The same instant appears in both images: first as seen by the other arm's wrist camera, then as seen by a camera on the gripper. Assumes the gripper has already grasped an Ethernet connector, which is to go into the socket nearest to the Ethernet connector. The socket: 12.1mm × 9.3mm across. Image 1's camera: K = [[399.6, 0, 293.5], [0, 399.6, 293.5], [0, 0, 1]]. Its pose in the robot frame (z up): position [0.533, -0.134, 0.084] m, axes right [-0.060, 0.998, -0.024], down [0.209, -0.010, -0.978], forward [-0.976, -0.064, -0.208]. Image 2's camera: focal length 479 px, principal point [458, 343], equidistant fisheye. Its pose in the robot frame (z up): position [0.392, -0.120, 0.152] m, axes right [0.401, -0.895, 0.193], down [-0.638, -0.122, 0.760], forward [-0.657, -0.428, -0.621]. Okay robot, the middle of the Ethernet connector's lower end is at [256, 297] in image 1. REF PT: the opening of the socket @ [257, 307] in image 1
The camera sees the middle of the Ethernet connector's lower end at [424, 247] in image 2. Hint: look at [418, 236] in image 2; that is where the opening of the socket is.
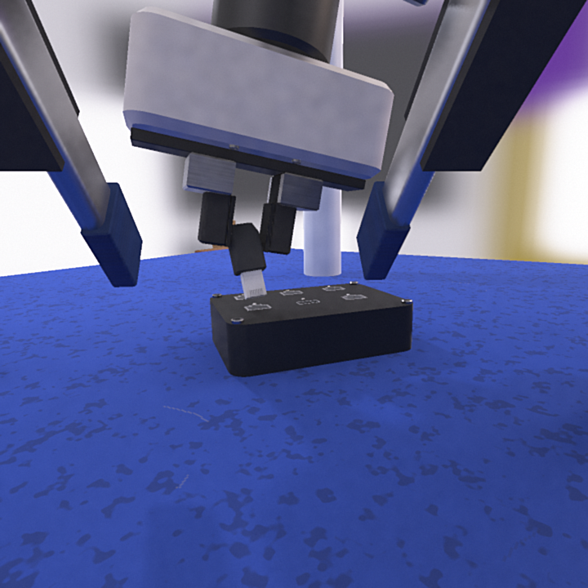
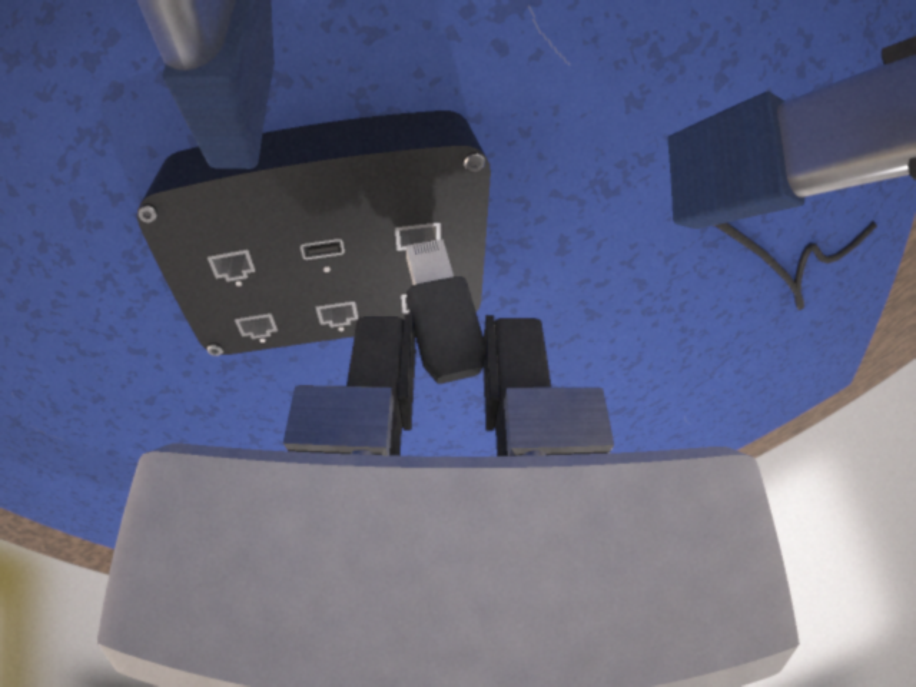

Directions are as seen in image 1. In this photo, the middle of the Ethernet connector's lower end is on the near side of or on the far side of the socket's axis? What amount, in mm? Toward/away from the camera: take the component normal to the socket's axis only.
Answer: 0.7 mm to the near side

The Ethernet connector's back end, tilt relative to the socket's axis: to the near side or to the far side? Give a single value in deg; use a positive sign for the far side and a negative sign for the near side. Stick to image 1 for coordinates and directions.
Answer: 19

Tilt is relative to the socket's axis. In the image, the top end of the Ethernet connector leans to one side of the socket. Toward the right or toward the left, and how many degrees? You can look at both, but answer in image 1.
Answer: Toward the left, 10°

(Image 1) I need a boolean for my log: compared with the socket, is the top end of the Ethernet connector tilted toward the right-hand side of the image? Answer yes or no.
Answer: no
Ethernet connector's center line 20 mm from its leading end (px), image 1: [248, 263]
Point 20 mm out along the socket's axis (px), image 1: [256, 273]
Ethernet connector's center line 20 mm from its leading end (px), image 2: [439, 303]
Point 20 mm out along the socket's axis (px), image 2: [427, 277]
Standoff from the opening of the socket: 6.5 mm
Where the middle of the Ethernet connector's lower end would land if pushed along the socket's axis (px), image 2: [421, 235]
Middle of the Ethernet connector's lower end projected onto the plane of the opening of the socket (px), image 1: [256, 307]

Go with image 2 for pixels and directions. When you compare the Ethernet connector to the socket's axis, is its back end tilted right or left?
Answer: Right

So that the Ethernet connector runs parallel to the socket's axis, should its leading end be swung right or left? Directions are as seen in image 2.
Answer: Right
